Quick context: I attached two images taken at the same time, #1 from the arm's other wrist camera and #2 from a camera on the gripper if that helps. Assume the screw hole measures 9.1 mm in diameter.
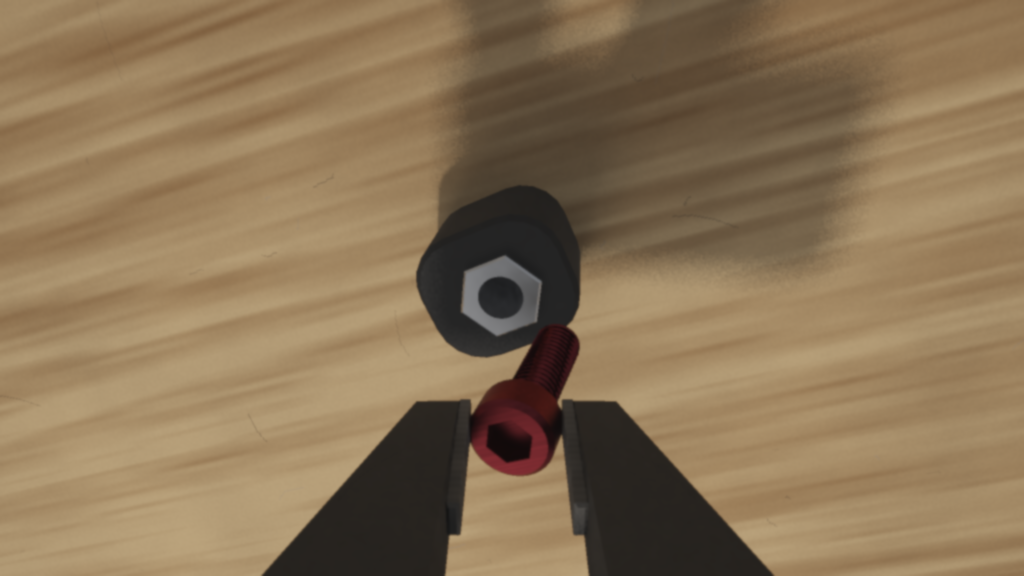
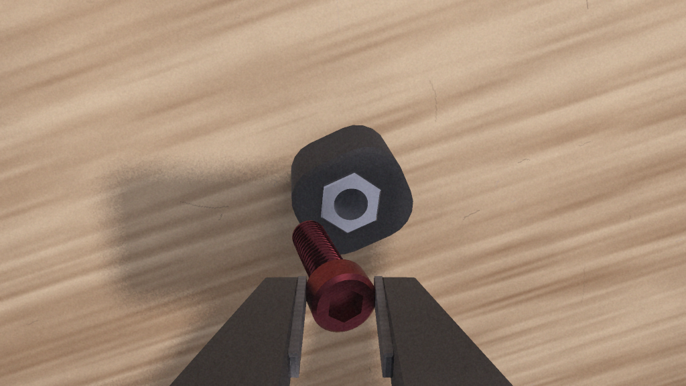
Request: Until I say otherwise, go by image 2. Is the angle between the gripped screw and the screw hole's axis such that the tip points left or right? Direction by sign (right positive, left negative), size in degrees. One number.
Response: -11.1

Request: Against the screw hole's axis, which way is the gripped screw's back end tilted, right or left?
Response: right

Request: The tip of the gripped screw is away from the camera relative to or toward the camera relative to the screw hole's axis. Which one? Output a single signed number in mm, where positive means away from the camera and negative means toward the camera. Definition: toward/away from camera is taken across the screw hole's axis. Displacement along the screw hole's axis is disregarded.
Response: -2.3

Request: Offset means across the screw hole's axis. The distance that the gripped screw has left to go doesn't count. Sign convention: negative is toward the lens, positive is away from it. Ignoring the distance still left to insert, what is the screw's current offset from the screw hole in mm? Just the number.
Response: -2.3
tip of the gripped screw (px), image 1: (558, 343)
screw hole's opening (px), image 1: (500, 297)
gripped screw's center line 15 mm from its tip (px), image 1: (536, 387)
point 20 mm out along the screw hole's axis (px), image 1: (487, 344)
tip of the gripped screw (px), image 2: (308, 235)
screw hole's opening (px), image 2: (350, 204)
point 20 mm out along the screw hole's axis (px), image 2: (360, 238)
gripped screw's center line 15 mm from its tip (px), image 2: (325, 266)
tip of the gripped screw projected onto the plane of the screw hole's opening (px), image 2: (305, 204)
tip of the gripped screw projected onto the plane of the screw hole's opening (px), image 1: (561, 302)
